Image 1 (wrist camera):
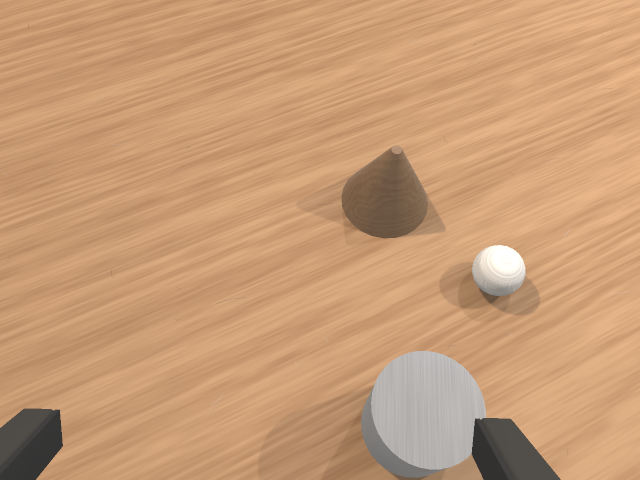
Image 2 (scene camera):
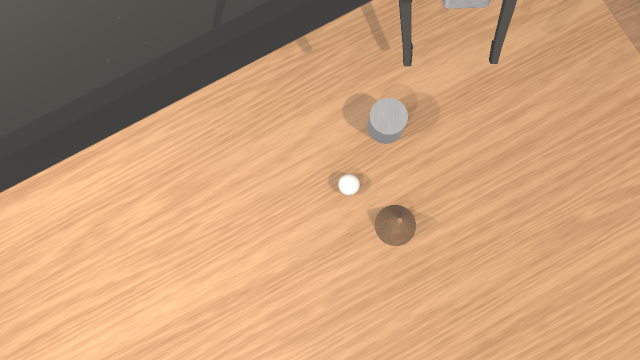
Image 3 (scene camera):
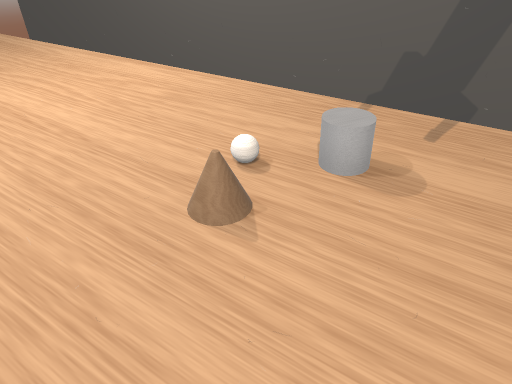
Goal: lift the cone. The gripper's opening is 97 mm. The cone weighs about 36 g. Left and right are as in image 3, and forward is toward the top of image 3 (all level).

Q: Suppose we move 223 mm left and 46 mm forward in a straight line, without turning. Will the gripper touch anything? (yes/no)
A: no
